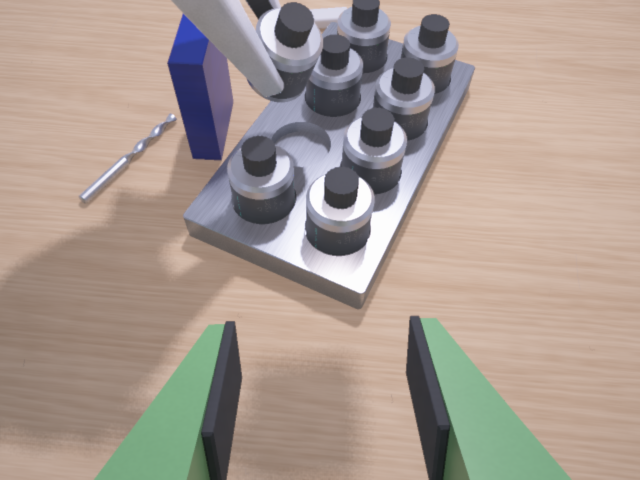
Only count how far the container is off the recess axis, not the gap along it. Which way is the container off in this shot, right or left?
It's off to the left.
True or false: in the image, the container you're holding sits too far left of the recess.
True
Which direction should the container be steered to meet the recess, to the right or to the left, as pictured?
It should be steered to the right.
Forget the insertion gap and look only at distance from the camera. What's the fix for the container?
Move it toward the camera.
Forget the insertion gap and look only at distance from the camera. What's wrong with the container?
Too far from the camera.
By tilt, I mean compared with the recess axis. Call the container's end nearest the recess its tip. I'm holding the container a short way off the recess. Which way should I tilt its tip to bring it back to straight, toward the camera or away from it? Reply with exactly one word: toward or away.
toward
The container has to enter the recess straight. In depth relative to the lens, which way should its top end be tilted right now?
Away from the lens
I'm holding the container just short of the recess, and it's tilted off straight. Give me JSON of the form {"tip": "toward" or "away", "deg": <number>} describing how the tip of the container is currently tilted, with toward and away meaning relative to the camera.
{"tip": "away", "deg": 15}
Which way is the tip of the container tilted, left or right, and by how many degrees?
Left, 15 degrees
